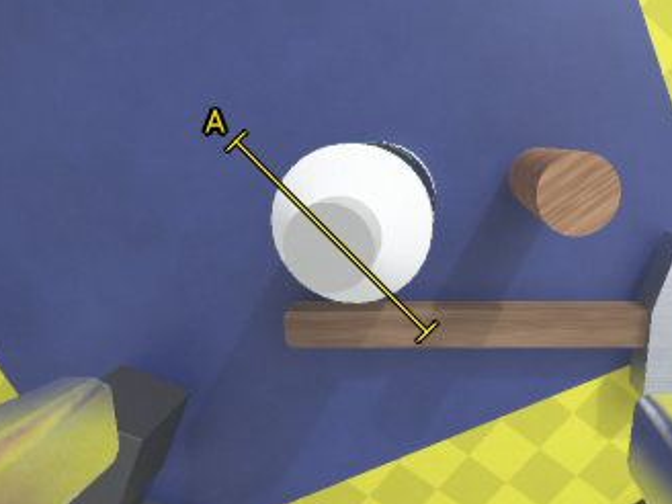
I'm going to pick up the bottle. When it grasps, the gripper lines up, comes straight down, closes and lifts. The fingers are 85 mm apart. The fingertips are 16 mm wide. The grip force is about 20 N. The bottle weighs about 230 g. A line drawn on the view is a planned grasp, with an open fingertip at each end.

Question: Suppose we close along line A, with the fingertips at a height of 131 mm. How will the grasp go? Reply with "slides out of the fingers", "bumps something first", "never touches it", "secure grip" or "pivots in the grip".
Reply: secure grip
